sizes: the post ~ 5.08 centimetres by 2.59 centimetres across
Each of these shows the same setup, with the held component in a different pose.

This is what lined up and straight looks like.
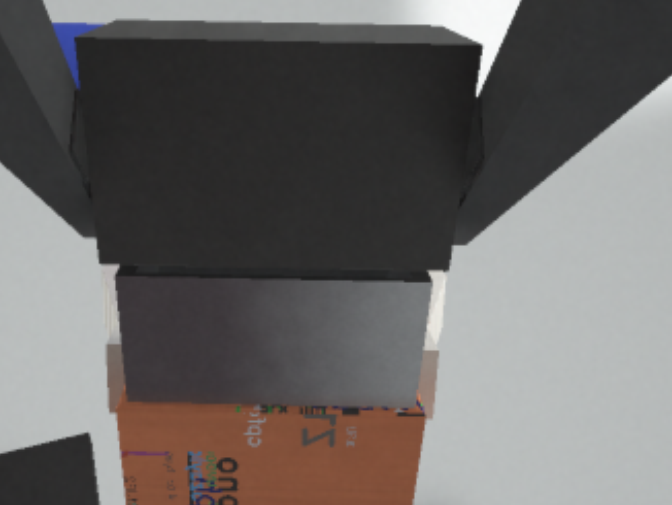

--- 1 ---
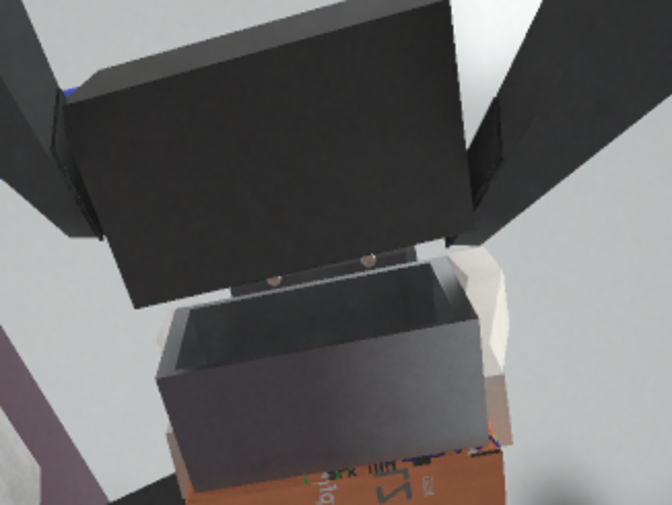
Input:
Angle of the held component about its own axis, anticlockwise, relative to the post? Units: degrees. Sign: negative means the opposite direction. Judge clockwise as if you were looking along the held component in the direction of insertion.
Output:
0.0
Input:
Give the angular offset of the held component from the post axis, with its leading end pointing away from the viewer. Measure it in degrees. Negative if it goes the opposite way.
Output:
1.8
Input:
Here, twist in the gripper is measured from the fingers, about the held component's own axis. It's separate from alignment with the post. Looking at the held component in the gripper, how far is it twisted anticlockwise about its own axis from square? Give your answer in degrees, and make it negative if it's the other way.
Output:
0.5
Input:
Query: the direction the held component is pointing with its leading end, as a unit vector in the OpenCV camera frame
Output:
[0.25, 0.82, 0.52]
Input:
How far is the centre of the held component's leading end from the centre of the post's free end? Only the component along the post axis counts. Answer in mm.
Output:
10.5 mm

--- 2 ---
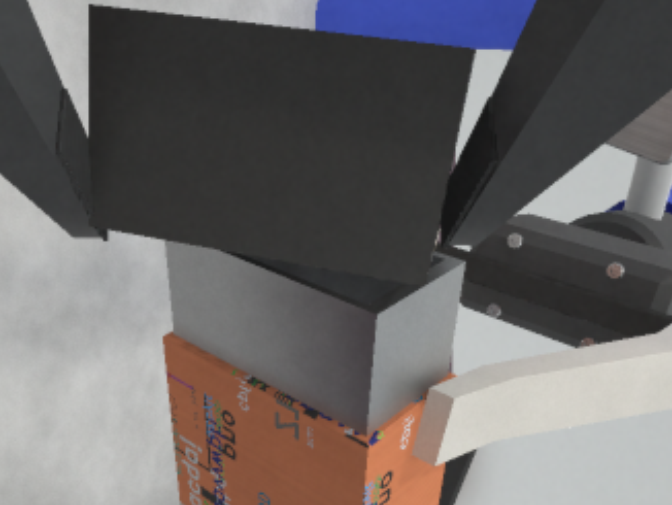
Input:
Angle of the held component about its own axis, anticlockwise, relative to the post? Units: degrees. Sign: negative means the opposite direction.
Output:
27.9
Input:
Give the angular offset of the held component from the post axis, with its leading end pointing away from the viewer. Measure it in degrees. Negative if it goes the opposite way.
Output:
-8.7
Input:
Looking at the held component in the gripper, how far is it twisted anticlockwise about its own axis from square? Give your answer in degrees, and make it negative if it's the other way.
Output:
-14.4
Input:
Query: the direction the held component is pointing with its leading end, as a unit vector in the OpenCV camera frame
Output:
[-0.11, 0.90, 0.43]
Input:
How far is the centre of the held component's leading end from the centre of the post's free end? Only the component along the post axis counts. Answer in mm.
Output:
4.5 mm

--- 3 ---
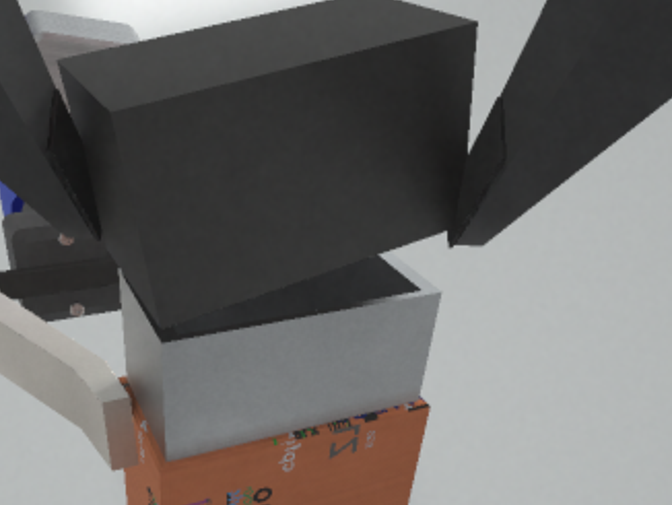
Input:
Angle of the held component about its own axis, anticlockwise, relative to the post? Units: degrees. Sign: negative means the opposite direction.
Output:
2.0
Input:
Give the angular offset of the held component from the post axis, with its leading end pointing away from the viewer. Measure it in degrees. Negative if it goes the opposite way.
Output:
4.3
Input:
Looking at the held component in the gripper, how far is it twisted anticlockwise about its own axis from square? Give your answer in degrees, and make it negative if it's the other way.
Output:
26.8
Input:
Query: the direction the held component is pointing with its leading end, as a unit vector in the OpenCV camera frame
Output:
[0.10, 0.77, 0.63]
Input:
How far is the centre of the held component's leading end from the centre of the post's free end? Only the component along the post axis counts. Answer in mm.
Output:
6.5 mm

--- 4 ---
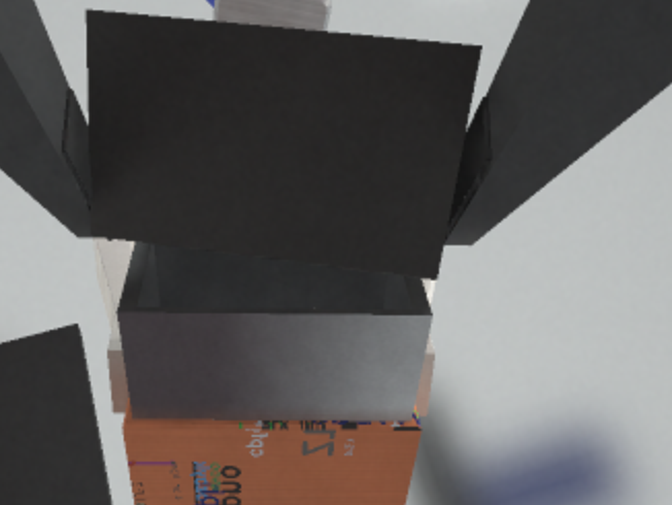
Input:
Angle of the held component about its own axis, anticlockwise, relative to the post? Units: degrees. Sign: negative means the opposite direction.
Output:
-10.4
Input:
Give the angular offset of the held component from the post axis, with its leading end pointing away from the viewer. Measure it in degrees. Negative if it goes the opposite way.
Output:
-15.1
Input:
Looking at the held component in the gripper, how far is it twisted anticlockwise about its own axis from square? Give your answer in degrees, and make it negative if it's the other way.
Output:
-8.5
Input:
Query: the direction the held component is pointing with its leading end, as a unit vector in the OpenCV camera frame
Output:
[-0.08, 0.90, 0.43]
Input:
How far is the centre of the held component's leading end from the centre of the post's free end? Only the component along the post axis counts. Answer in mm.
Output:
5.1 mm
